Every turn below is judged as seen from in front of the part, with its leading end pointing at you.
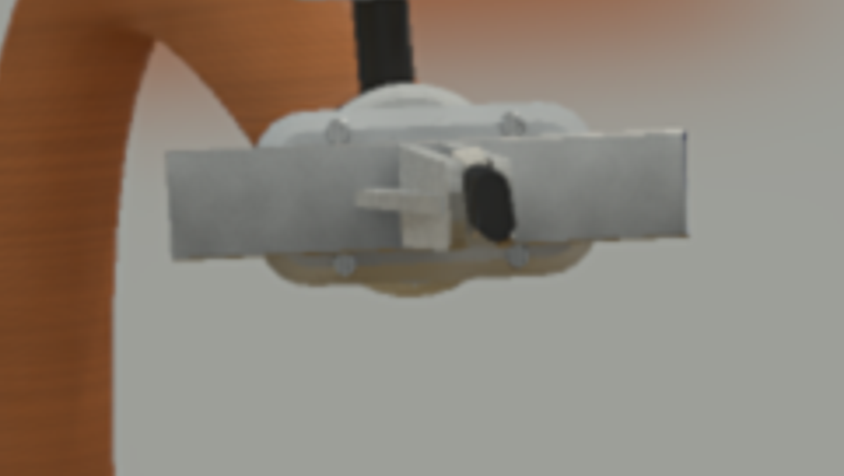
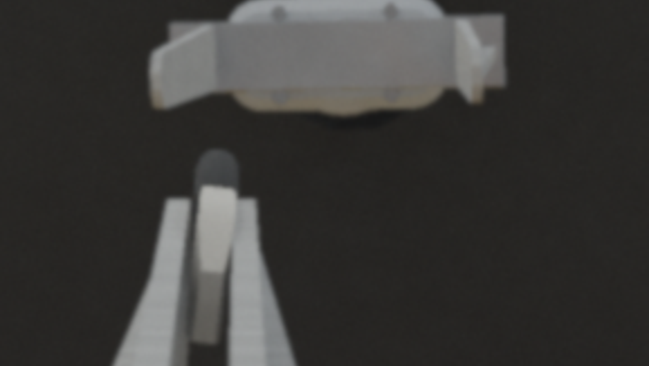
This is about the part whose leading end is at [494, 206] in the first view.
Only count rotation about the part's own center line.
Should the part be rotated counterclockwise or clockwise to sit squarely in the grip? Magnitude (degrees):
7° clockwise

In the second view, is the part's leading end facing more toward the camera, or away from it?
away

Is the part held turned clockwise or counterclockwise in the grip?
counterclockwise
